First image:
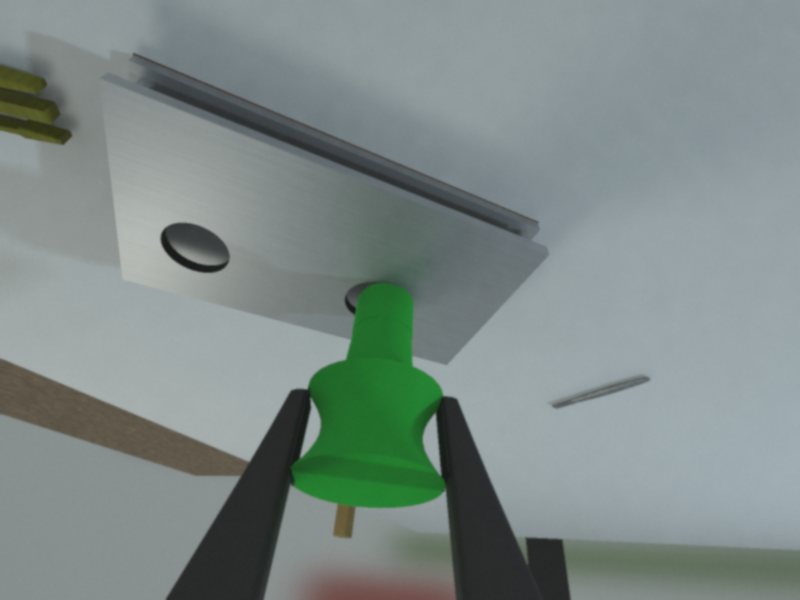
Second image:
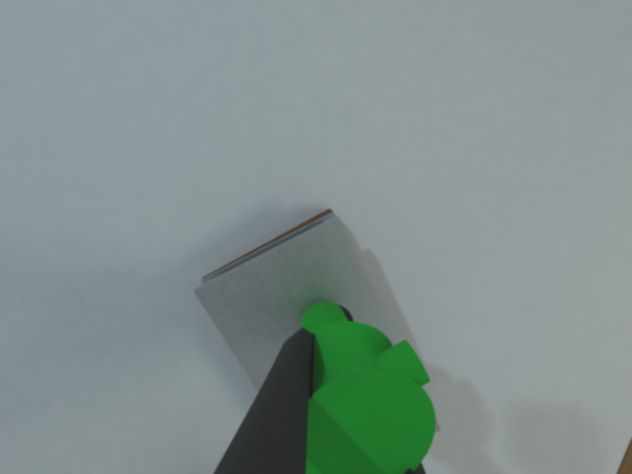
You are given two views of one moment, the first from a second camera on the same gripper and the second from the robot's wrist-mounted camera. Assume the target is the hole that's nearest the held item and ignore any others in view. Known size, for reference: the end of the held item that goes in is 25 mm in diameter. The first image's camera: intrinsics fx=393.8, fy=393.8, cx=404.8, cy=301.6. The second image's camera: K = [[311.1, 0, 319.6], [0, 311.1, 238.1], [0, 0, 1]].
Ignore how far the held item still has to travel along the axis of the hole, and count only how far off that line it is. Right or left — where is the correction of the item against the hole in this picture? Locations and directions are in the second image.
Right

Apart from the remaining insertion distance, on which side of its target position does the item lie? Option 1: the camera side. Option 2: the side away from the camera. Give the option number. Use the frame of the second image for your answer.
1

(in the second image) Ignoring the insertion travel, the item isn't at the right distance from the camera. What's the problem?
It's too close to the camera.

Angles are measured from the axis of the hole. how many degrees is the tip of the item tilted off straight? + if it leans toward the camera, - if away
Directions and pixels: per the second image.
+2°

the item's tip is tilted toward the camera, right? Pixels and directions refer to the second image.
yes
